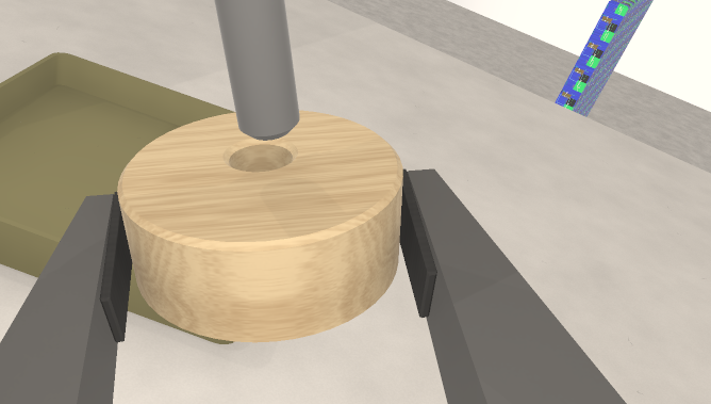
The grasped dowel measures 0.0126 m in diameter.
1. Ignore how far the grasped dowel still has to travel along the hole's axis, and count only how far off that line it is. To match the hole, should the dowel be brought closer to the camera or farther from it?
Farther
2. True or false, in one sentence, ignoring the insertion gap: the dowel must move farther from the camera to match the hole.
True, it must move farther from the camera.
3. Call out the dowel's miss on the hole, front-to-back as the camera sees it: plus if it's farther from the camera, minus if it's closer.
-12 mm
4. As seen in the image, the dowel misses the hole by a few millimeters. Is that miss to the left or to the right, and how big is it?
To the right, 3 mm
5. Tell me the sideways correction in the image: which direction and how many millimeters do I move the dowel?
Left, 3 mm
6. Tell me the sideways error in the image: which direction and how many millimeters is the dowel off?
Right, 3 mm
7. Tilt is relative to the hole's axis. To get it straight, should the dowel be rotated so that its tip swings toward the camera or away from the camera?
Toward the camera
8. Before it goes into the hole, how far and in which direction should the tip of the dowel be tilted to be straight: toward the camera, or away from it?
2° toward the camera
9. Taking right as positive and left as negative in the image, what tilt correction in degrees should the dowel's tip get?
-5°
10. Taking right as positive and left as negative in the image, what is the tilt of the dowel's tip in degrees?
5°
